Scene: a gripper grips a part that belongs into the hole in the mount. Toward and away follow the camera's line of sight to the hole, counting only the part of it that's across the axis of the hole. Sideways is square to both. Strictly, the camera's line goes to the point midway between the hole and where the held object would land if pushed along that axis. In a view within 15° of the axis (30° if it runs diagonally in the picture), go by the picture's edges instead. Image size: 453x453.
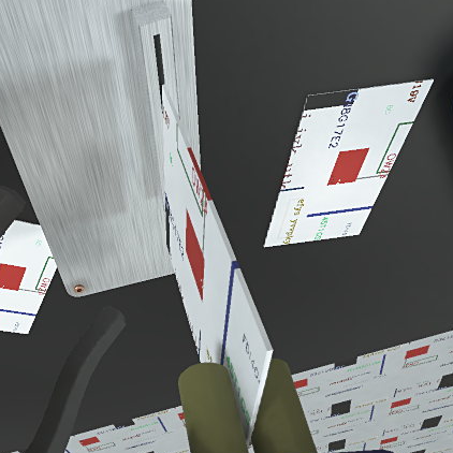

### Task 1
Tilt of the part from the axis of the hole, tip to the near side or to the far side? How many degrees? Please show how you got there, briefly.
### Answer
If it were straight, the part would be seen about 38° from end-on
It's seen about 36° from end-on
Its back end leans 38 - 36 = 2° to the near side, so its tip points to the far side
So: Far side, 2°

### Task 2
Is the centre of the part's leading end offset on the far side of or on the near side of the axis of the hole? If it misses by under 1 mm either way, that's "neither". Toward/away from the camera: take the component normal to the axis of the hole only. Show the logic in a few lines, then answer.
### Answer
Tip at (165, 175), hole at (167, 130)
Gap along the axis ≈ 11.6 mm
Pushed straight in, it lands at (158, 152)
Its miss has a component of 16.5 px to the far side
Scale that way ≈ 2.82 px/mm
Offset = 16.5 / 2.82 = 5.9 mm
So: Far side

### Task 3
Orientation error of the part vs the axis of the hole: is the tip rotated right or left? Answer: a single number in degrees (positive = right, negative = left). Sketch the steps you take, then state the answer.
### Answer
Tip at (165, 175)
50 mm back along its center line: (206, 297)
If it were straight, that would be at (209, 300)
The difference has a component of 2.2 px left
At about 4.34 px/mm, that's 2.2 / 4.34 = 0.5 mm
Its back end leans asin(0.5 / 50) = 1° that way, so its tip points right
So: +1

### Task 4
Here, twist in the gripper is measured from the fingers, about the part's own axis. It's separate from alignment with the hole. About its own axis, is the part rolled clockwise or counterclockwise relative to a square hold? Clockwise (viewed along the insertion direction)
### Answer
Counterclockwise

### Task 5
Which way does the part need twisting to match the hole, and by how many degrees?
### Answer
Counterclockwise, 5°
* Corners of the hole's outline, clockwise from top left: (153, 38), (160, 36), (177, 199), (172, 201)
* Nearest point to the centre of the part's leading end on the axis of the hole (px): (175, 152)
